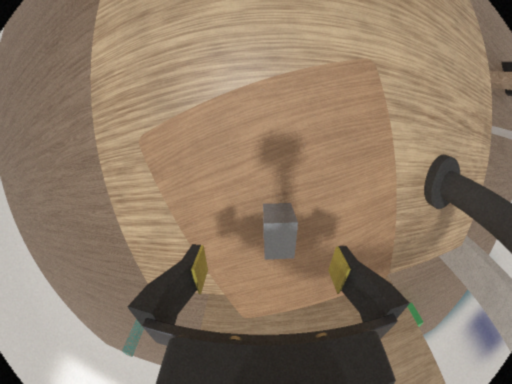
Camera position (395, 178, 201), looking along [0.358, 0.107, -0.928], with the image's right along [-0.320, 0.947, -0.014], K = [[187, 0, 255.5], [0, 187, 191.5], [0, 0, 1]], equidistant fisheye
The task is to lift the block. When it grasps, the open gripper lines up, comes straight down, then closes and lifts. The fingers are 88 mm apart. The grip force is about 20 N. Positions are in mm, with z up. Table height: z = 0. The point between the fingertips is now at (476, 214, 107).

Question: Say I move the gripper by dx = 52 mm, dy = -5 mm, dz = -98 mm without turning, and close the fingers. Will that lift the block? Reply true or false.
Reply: false
